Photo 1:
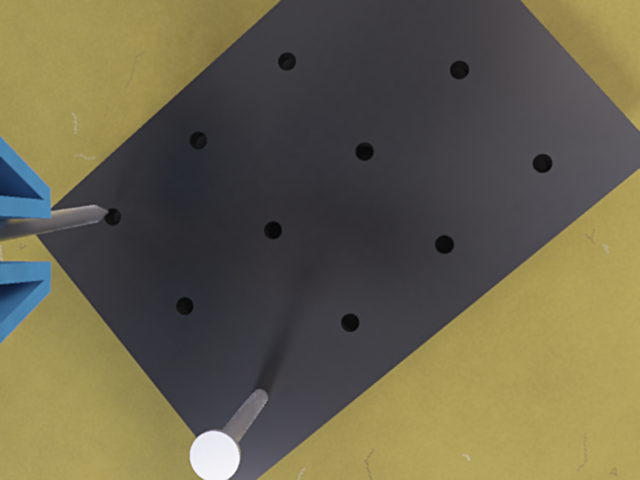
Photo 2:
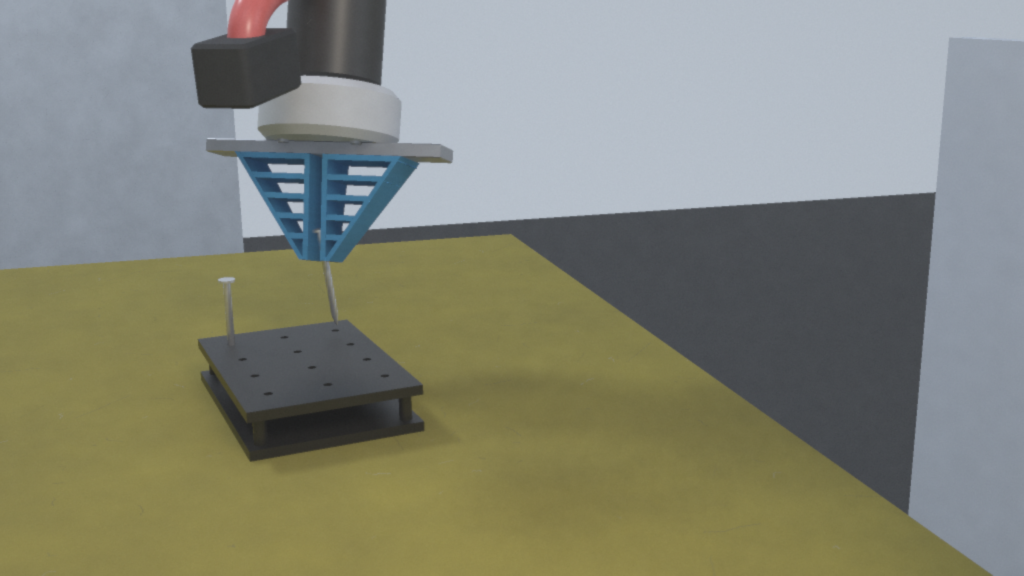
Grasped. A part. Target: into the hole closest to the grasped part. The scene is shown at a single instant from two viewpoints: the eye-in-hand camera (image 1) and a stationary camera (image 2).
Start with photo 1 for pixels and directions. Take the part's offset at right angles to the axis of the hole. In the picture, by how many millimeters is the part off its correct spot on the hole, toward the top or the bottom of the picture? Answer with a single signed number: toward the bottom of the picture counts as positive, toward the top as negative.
-0.9 mm
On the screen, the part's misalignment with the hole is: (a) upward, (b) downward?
(a) upward
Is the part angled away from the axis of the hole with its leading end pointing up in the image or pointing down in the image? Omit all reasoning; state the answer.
up
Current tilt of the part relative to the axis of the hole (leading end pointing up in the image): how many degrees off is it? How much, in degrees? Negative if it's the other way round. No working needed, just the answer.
7.9
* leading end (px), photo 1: (107, 211)
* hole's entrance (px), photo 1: (112, 216)
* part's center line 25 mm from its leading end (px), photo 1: (24, 226)
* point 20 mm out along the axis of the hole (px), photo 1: (53, 211)
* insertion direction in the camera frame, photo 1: [0.11, 0.00, 0.99]
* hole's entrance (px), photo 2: (335, 330)
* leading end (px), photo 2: (336, 325)
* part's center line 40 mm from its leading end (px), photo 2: (320, 236)
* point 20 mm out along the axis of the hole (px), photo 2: (333, 286)
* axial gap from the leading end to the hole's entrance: 2.6 mm
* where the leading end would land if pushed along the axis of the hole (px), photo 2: (337, 330)
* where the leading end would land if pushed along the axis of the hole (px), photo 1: (113, 212)
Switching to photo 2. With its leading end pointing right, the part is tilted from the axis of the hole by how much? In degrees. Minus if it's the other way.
7.0
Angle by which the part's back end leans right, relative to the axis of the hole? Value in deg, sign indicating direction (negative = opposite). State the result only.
-7.0
